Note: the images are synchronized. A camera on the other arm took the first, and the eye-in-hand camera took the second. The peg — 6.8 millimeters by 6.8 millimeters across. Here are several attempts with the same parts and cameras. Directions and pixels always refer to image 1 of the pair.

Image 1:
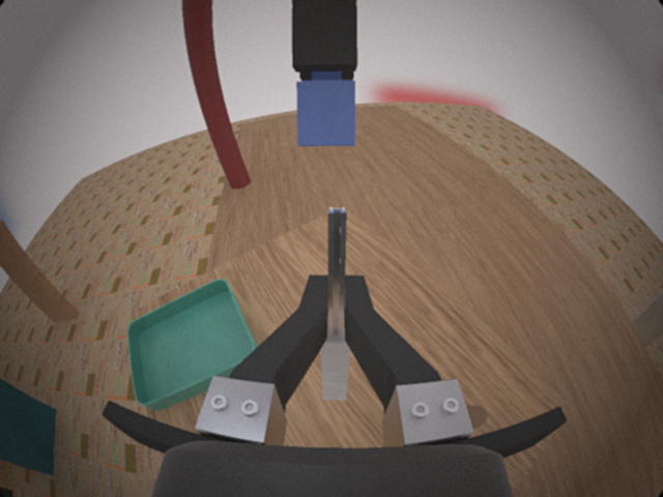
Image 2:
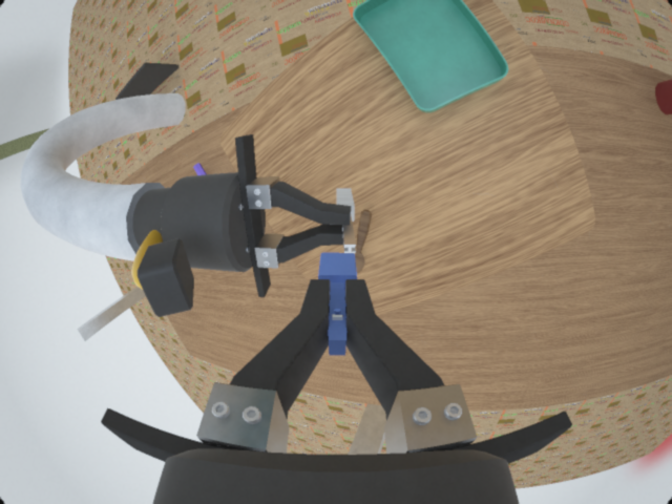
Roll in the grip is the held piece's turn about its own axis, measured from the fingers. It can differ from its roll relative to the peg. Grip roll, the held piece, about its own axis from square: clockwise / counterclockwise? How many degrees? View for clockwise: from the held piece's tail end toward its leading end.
0 deg
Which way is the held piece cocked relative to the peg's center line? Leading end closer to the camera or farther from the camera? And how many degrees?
Farther, 1 deg
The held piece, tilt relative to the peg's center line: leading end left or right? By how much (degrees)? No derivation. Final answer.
0 deg
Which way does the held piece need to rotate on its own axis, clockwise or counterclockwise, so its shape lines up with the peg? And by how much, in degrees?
0 deg
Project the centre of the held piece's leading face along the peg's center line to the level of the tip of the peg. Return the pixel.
[327, 214]

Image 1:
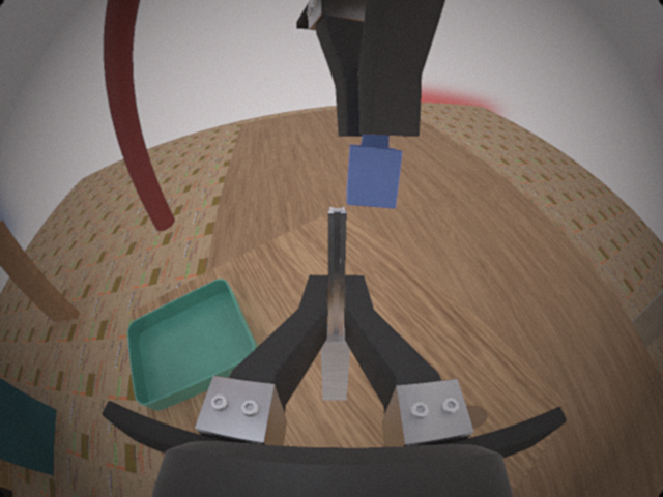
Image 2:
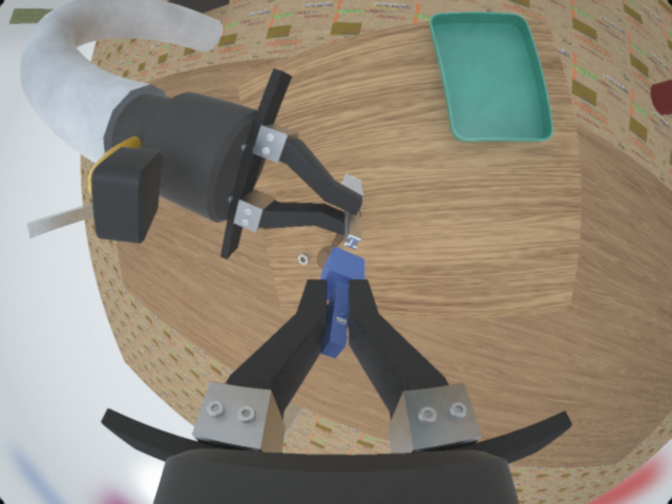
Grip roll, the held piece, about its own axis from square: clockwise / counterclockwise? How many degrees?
Clockwise, 24 deg
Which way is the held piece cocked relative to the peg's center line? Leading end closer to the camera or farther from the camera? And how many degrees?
Farther, 2 deg
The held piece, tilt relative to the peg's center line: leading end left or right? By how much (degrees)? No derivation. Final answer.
Left, 3 deg
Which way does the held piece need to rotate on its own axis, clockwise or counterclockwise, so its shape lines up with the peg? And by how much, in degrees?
Counterclockwise, 1 deg
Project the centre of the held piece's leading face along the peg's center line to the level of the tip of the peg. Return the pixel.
[369, 209]

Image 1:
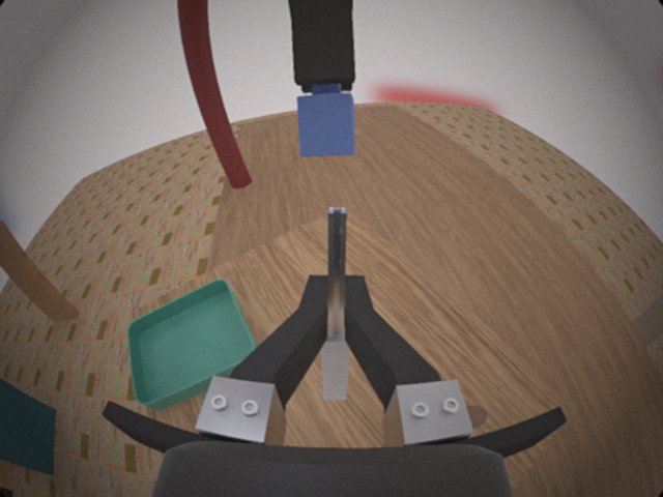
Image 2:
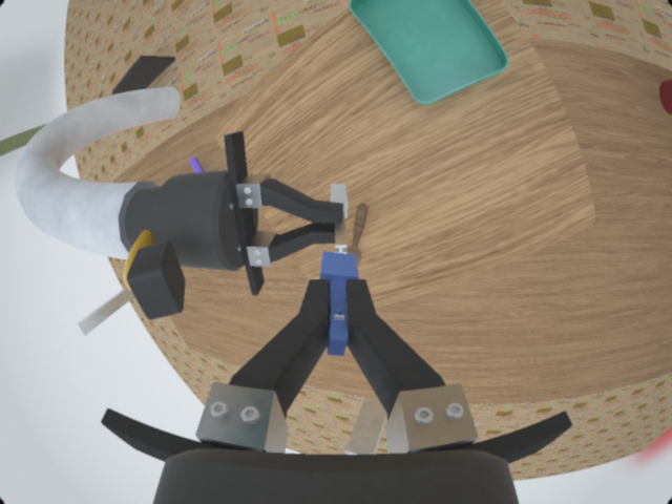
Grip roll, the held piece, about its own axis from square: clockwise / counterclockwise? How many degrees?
Clockwise, 7 deg
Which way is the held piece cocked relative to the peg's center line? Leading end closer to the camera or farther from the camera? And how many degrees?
Farther, 1 deg
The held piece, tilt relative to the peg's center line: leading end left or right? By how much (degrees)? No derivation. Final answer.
Right, 2 deg
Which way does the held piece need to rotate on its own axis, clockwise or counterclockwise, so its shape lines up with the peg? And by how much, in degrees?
Counterclockwise, 7 deg
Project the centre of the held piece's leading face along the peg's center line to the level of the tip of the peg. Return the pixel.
[329, 210]

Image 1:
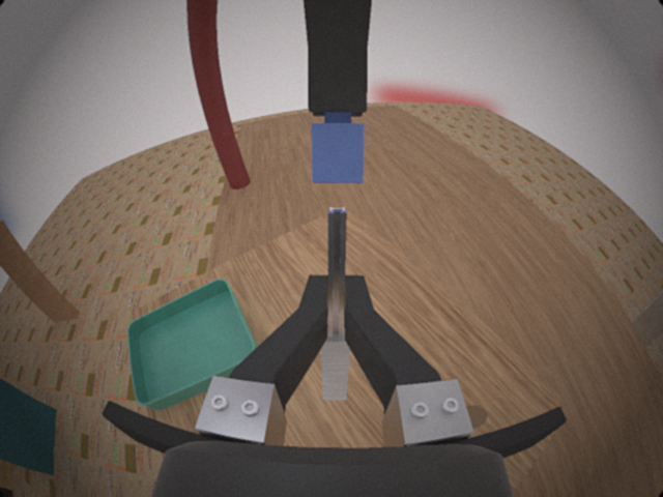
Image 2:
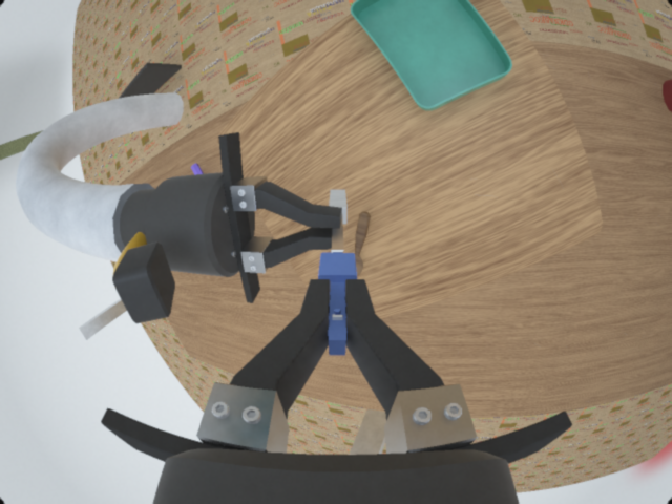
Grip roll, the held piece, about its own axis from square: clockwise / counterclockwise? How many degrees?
0 deg
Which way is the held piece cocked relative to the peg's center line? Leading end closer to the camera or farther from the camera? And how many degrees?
0 deg
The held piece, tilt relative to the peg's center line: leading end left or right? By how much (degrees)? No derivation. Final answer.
0 deg
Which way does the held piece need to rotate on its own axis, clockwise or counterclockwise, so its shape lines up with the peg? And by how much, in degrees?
0 deg
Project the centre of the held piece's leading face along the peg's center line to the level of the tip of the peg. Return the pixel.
[337, 208]

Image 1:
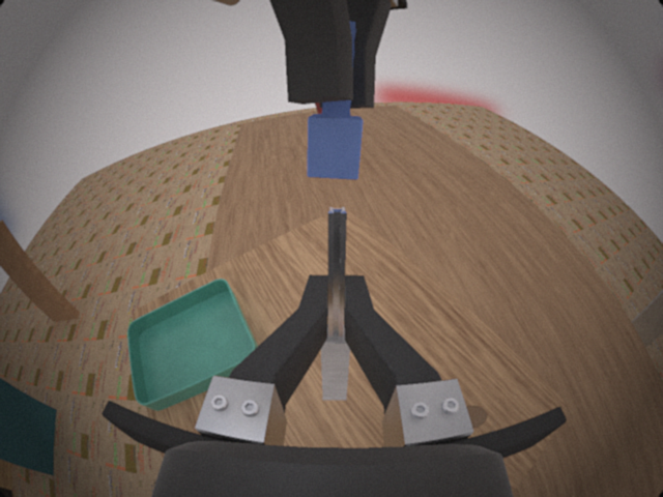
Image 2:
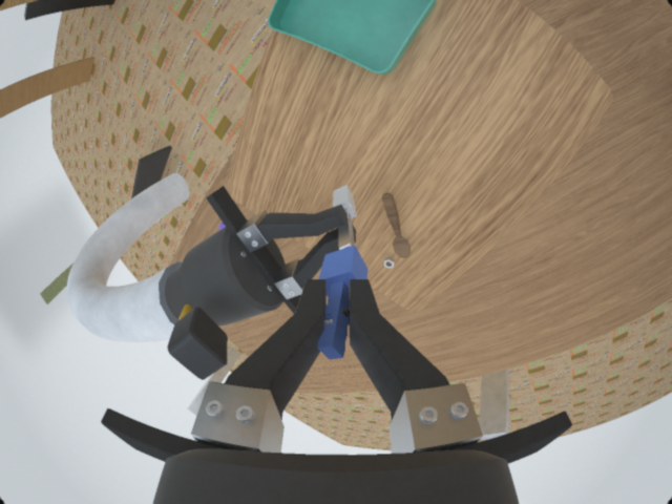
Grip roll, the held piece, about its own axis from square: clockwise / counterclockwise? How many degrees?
Counterclockwise, 28 deg
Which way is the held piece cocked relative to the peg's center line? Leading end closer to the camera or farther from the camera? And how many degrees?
Farther, 10 deg
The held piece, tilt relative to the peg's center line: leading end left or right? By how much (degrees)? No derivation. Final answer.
Left, 3 deg
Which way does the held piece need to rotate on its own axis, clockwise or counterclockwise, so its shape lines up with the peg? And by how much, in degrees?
Counterclockwise, 1 deg
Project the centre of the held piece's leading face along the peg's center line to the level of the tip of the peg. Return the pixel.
[333, 208]

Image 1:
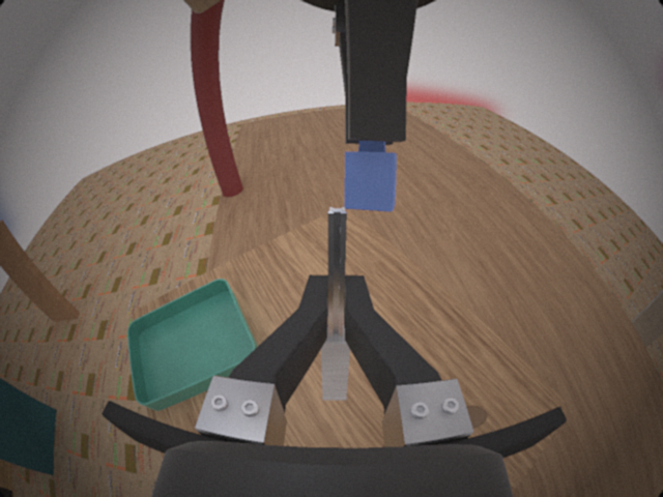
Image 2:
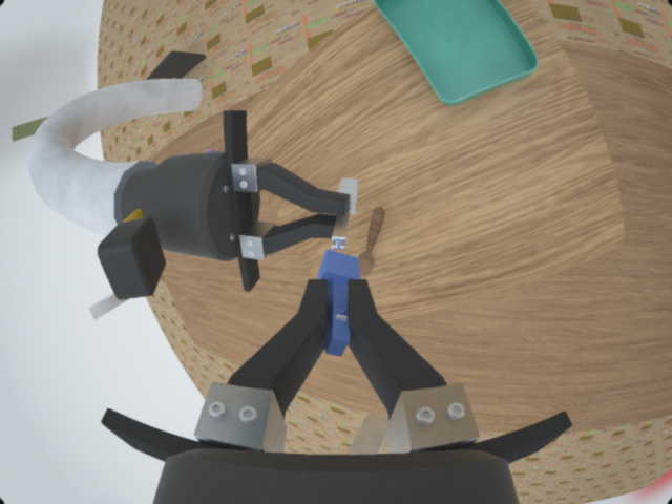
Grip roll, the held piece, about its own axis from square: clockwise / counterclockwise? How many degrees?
Clockwise, 17 deg
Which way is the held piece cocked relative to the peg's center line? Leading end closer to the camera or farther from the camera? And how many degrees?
Closer, 5 deg
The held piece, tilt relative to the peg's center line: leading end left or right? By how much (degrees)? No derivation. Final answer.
Right, 1 deg
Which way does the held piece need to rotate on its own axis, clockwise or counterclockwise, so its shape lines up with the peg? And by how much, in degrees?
Counterclockwise, 16 deg
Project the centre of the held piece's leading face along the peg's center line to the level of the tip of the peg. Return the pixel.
[371, 209]
